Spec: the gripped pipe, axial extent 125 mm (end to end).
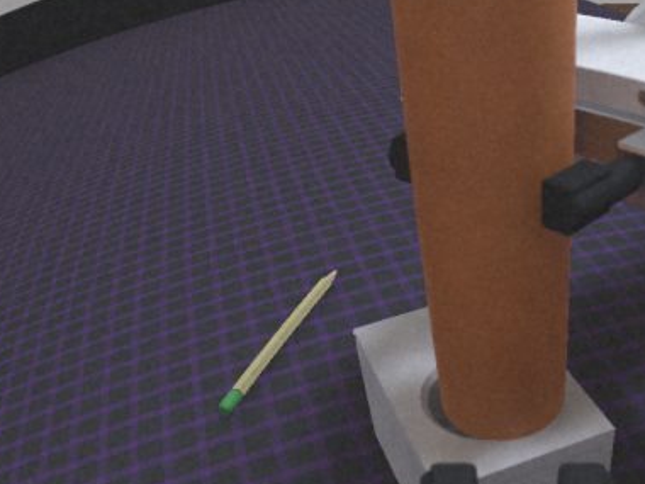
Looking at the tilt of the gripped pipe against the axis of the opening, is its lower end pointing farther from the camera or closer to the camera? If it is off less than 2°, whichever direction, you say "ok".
farther

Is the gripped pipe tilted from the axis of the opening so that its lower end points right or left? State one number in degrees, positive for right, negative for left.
+1

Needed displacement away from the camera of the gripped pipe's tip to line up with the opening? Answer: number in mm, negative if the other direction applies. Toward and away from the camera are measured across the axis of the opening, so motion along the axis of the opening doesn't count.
+4.0

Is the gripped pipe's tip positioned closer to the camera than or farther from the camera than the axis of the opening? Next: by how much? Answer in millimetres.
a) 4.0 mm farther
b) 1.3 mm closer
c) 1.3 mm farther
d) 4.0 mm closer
d
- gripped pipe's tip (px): (502, 393)
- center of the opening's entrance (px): (487, 391)
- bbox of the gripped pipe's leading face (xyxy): [441, 352, 564, 440]
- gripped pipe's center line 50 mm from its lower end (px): (496, 257)
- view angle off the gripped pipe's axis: 45°
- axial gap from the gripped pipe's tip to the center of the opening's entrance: 2.2 mm
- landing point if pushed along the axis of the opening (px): (503, 399)
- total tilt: 3°
